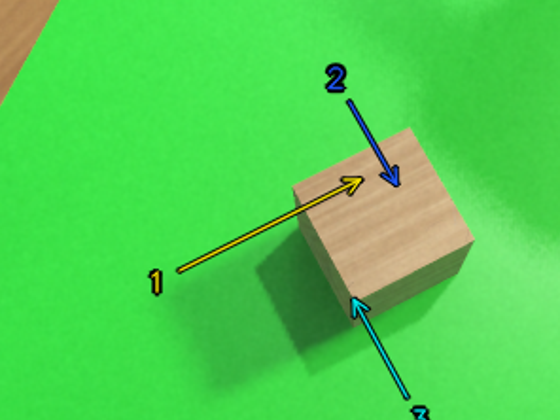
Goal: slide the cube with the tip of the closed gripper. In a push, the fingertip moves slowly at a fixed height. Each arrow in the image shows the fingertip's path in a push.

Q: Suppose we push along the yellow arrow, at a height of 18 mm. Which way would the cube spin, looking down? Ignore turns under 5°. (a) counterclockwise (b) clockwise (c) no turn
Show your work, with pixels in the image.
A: The push goes from [179, 270] to [360, 179].
In the image, it goes mostly right.
The center of mass is at [380, 232]. Projected to the push's height, it's at [381, 224].
The push's line passes above the center of mass.
Pushing right, above the center of mass, turns it clockwise.
Answer: b
